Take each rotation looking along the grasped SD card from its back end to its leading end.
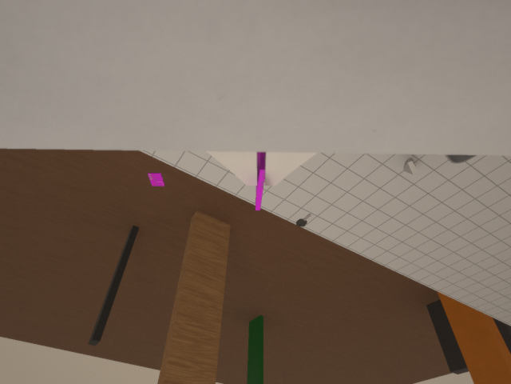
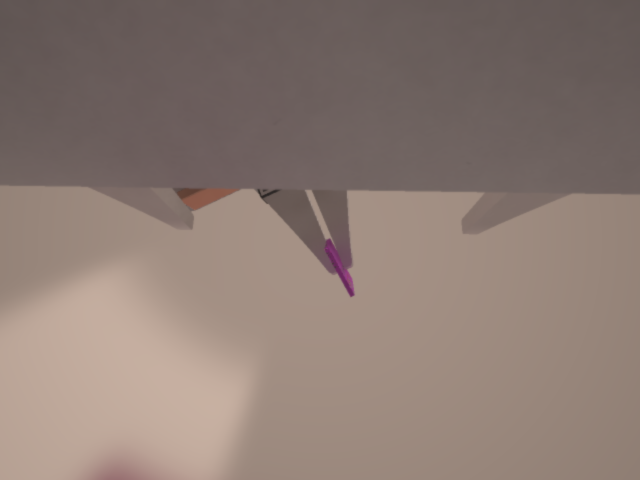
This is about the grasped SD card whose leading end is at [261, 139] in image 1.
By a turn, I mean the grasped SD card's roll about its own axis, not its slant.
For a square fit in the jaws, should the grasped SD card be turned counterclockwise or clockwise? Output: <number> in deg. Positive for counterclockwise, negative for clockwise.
+4

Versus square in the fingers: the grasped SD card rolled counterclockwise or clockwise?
clockwise
